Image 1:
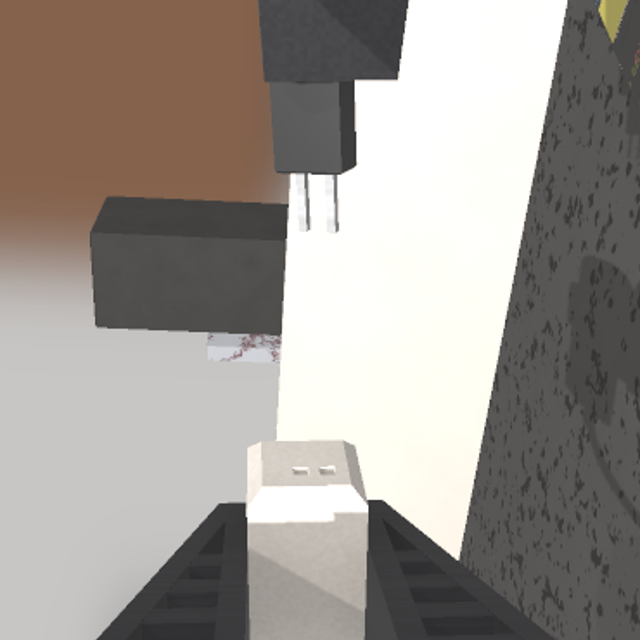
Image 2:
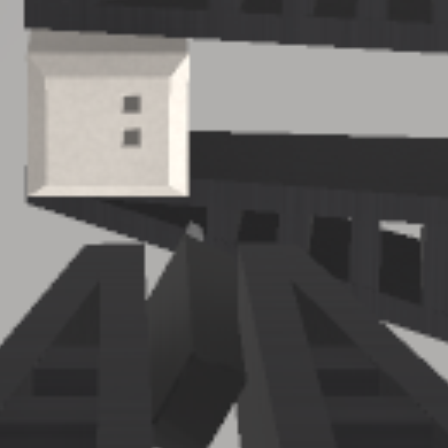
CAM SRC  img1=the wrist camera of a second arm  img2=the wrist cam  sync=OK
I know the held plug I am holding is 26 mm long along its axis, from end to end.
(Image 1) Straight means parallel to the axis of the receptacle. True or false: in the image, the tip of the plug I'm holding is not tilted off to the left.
True
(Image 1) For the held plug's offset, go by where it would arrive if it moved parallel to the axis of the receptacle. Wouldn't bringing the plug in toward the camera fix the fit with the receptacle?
No
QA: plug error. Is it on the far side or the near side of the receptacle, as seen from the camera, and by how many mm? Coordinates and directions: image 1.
Near side, 4.1 mm
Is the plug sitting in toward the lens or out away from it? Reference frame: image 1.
in
